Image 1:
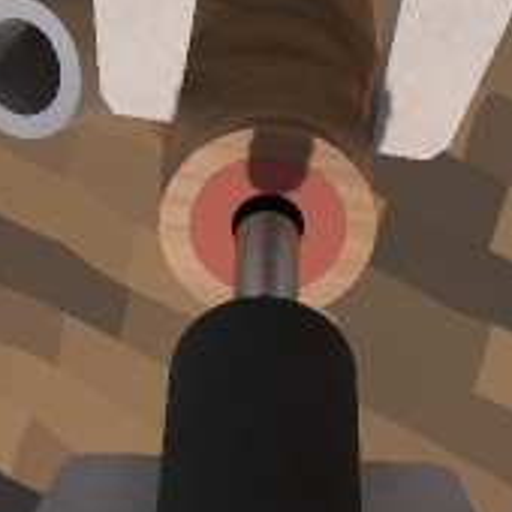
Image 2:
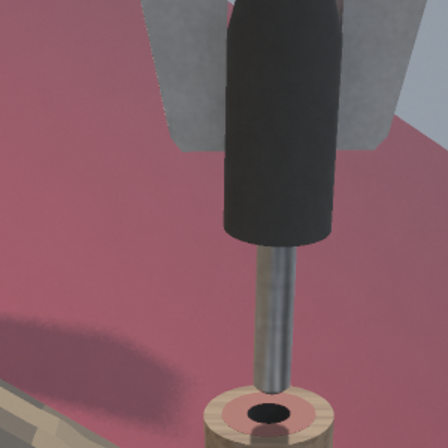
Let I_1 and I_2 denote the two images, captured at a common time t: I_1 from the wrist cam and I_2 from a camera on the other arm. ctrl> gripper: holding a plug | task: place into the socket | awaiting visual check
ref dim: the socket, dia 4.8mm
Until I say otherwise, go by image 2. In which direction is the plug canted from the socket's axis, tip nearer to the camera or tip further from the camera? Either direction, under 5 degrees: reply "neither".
neither
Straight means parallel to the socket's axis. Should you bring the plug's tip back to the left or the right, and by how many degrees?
The right, 1.8°
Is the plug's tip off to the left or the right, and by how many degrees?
The left, 1.8°
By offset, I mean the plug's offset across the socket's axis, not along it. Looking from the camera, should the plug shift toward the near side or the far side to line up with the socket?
Far side
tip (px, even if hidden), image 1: [267, 235]
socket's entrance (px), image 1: [267, 226]
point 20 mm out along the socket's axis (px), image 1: [273, 386]
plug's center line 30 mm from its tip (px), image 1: [259, 492]
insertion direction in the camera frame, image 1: [-0.03, -0.50, 0.86]
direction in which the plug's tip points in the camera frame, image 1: [-0.01, -0.49, 0.87]
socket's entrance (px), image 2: [268, 413]
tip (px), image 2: [271, 388]
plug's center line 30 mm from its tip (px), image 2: [281, 106]
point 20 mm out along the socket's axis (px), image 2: [268, 238]
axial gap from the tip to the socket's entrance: 3.7 mm
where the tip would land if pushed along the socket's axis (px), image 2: [271, 419]
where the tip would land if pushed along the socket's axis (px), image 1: [266, 208]
